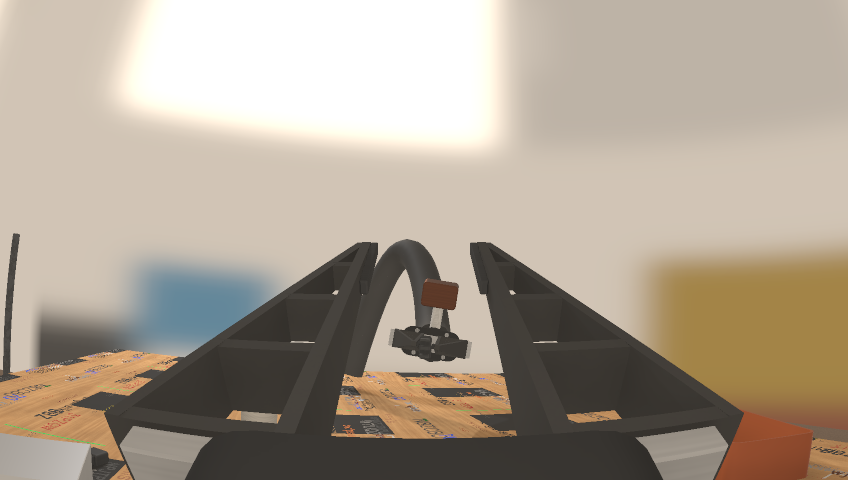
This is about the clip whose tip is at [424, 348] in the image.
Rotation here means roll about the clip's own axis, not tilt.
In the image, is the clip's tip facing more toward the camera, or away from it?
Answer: toward

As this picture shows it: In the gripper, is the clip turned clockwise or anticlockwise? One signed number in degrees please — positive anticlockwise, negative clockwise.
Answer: 6

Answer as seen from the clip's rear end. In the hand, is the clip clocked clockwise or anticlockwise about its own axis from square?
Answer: clockwise
